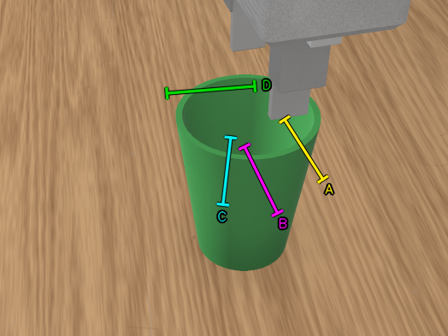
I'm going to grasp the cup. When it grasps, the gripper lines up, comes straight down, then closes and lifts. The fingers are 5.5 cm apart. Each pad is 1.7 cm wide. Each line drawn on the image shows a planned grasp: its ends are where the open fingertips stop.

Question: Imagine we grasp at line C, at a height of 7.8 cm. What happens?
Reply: It's held firmly, and lifts cleanly.
